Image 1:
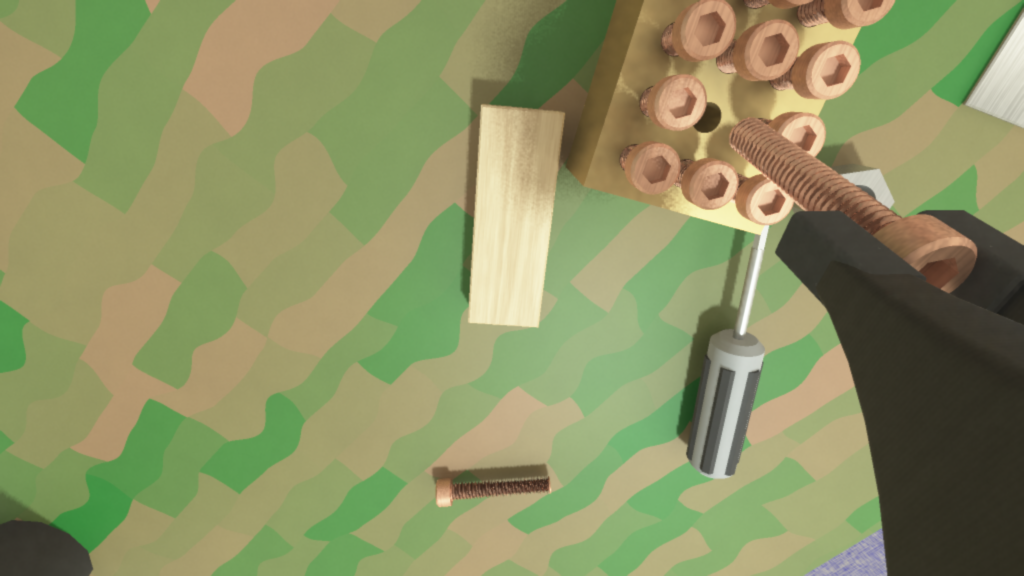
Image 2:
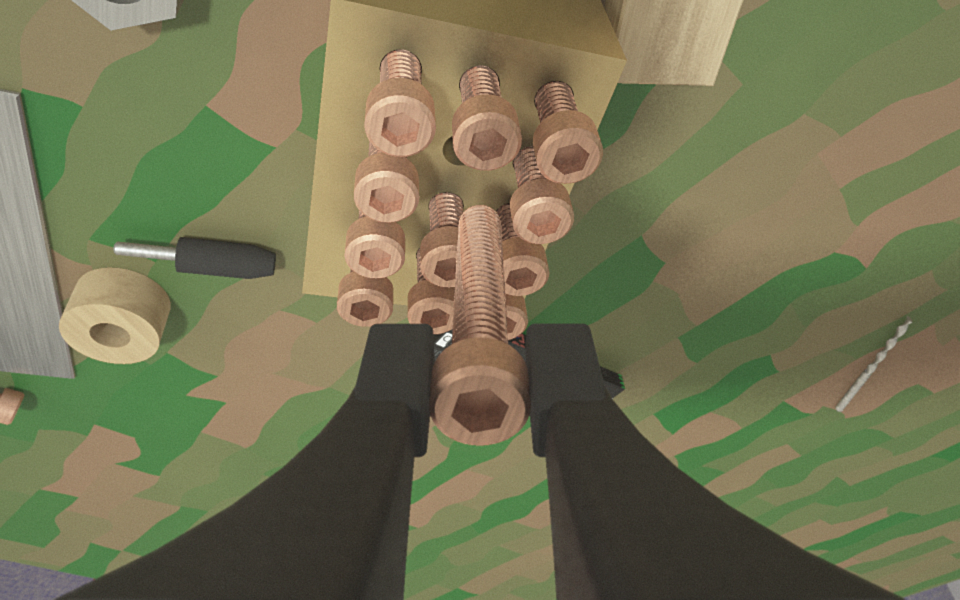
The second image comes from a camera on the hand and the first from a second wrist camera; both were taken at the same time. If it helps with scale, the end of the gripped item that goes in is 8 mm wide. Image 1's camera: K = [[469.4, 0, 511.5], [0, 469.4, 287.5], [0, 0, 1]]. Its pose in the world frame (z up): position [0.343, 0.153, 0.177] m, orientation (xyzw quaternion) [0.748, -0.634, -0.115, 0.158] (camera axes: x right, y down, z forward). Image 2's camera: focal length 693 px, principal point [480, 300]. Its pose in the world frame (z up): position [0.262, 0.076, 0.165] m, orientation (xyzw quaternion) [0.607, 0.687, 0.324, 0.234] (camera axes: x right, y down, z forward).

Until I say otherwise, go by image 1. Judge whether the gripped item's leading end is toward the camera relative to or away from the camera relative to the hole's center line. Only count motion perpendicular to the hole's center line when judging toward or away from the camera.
toward

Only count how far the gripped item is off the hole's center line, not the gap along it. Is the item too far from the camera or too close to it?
Too close to the camera, by 1.8 mm.

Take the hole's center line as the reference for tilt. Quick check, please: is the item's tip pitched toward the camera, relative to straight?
Yes

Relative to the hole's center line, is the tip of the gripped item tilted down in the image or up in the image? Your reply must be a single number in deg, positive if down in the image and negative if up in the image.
-16
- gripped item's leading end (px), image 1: [745, 133]
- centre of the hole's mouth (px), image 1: [706, 117]
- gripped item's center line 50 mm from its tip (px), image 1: [910, 261]
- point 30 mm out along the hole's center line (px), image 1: [762, 124]
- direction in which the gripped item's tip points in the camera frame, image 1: [-0.09, -0.62, 0.78]
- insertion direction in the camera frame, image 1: [-0.03, -0.38, 0.92]
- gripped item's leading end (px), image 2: [479, 223]
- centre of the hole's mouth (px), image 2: [461, 149]
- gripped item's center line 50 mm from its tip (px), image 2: [479, 390]
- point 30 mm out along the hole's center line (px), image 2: [470, 243]
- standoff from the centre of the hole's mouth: 27.1 mm
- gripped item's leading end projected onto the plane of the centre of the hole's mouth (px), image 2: [470, 140]
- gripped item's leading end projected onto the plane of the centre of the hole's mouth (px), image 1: [698, 126]
